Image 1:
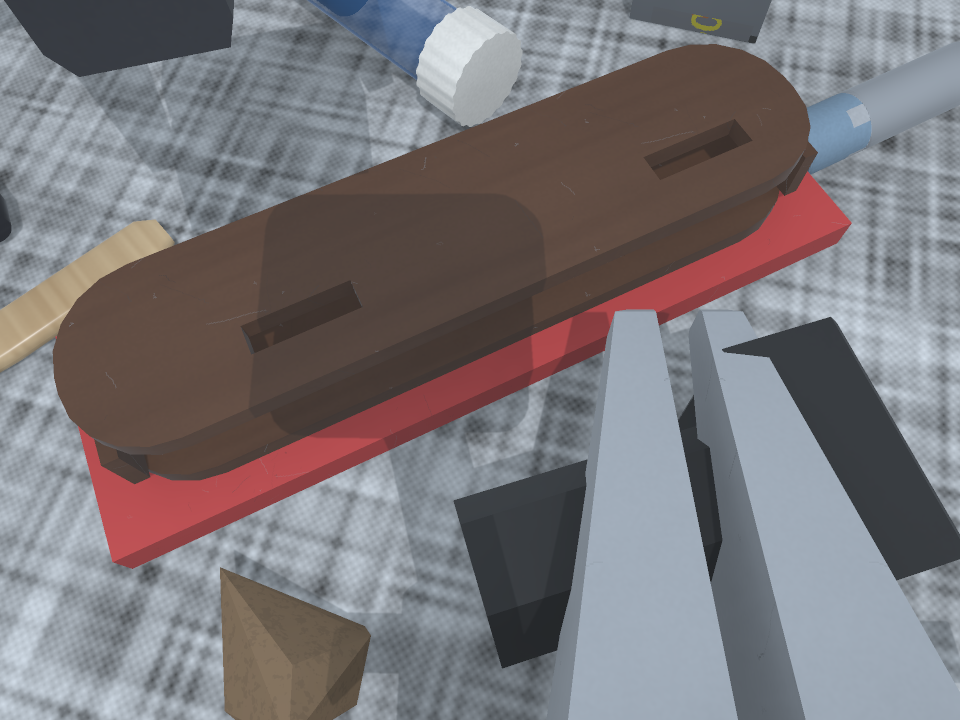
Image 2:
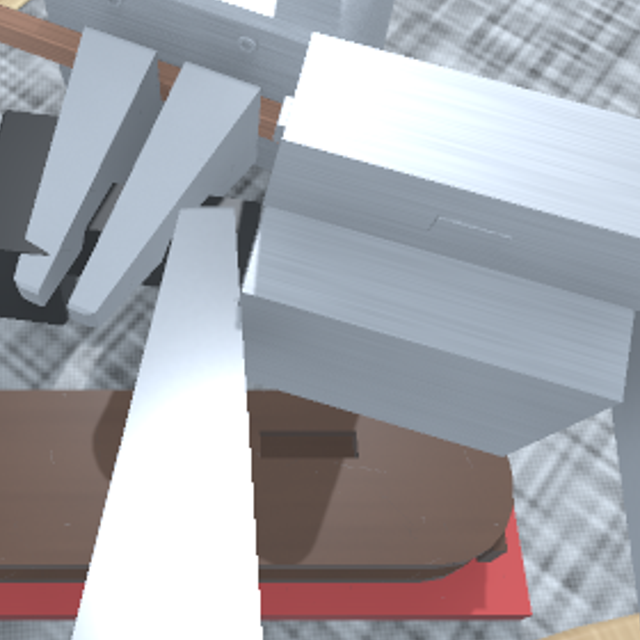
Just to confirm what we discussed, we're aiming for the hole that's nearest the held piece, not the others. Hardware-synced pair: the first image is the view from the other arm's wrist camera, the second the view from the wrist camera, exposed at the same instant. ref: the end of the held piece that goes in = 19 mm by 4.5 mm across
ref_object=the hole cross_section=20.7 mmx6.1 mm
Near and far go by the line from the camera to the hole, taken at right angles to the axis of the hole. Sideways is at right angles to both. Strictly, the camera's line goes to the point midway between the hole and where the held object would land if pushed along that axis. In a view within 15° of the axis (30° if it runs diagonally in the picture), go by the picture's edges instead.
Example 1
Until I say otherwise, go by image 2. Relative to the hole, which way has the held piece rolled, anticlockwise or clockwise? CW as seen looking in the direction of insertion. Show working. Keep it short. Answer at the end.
Across its tip, its midline runs from [310, 322] to [406, 350]
Matched to the hole, that would run from [309, 335] to [407, 336]
So it's rolled about 17° clockwise
So: clockwise
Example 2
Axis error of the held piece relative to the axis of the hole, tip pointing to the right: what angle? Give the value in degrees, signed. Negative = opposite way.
-5
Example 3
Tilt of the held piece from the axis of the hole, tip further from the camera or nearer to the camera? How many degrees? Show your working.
If it were straight, the held piece would be seen about 26° from end-on
It's seen about 21° from end-on
Its upper end leans 26 - 21 = 5° nearer to the camera, so its tip points further from the camera
So: 5° further
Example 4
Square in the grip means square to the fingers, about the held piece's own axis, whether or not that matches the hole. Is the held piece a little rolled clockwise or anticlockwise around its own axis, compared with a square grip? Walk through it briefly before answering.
Across its tip, its midline runs from [310, 322] to [406, 350]
Square in the fingers, that would run from [309, 335] to [407, 336]
So it's rolled about 17° clockwise
So: clockwise
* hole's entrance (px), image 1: [301, 316]
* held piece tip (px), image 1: [156, 51]
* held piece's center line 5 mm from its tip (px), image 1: [130, 5]
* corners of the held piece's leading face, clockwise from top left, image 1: [84, 54], [231, 25], [230, 47], [79, 77]
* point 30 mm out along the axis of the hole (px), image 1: [245, 213]
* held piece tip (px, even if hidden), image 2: [358, 336]
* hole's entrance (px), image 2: [309, 444]
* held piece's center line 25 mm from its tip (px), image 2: [398, 284]
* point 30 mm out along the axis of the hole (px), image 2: [331, 395]
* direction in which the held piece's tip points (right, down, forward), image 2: [-0.02, 0.34, 0.94]
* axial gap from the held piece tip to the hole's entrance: 57.5 mm
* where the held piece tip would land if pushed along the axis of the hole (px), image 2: [309, 445]
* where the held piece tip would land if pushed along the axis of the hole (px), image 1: [301, 315]
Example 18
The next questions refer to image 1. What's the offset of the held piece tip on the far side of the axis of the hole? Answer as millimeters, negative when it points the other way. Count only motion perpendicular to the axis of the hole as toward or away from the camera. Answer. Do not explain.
0.2
